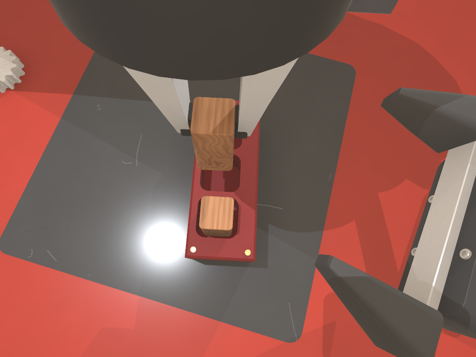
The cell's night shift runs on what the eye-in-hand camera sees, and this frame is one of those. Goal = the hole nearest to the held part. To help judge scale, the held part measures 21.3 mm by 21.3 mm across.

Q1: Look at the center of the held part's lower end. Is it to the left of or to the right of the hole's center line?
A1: Left

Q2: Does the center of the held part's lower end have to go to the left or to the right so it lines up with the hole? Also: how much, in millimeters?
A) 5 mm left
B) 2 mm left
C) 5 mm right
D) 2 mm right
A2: D

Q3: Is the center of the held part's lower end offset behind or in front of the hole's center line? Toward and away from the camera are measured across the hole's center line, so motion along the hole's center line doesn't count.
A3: Behind

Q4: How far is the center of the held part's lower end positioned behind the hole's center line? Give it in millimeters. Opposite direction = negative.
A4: 1

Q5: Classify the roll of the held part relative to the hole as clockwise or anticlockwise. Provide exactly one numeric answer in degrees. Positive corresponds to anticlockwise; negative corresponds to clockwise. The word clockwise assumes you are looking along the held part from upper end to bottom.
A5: 1

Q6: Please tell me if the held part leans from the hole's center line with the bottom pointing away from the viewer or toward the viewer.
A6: Toward

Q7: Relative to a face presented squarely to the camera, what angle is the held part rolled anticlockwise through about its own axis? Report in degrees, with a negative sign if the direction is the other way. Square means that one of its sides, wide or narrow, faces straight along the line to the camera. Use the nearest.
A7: -7
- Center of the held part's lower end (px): (215,154)
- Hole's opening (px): (220,172)
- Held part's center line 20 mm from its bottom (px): (214,138)
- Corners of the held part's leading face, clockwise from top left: (200,138), (233,140), (232,171), (197,169)
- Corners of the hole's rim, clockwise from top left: (202,152), (241,154), (239,192), (199,190)
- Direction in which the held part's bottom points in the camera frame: [-0.03, 0.38, 0.93]
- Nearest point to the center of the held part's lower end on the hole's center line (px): (219,156)
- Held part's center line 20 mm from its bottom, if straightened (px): (214,142)
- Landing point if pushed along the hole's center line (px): (217,170)
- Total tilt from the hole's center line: 6°
